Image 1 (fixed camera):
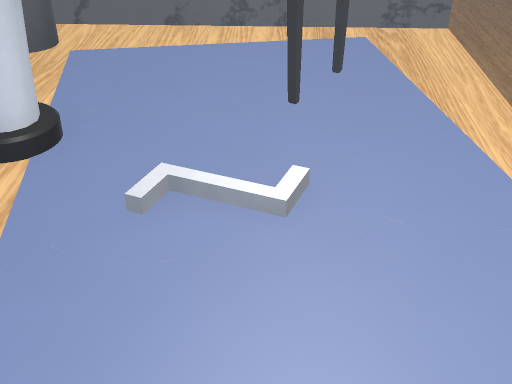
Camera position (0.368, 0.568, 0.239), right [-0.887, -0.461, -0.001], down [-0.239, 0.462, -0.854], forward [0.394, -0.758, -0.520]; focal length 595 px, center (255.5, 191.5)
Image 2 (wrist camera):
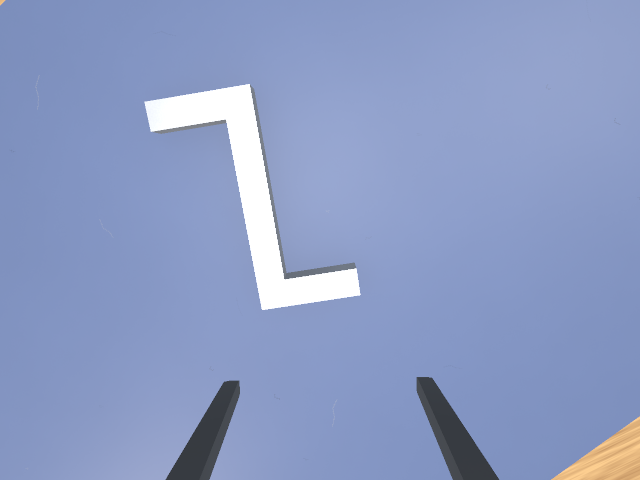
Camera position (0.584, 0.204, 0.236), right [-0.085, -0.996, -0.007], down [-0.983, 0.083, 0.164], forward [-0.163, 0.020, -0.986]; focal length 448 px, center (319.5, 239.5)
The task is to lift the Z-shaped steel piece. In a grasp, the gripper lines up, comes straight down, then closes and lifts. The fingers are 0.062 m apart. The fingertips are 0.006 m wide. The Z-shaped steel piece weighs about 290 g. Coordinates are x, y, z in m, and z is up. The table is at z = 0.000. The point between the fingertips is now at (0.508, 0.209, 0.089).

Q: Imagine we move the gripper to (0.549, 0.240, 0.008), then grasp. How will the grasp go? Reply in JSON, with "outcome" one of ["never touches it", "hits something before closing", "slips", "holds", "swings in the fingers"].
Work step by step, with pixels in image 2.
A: Open fingertips: (199, 241) and (319, 239)
Their height above the table: 0.008 m
Way in: clear.
The fingers overlap it by 0.006 m from their tips.
Width at the pads: 0.014 m
Once gripped, the pads press on it about 5° from head-on.
Weight: about 290 g
Center of mass: (258, 200), 0.021 m horizontally from the middle of where it's gripped
The pads can hold that.
Answer: {"outcome": "holds"}
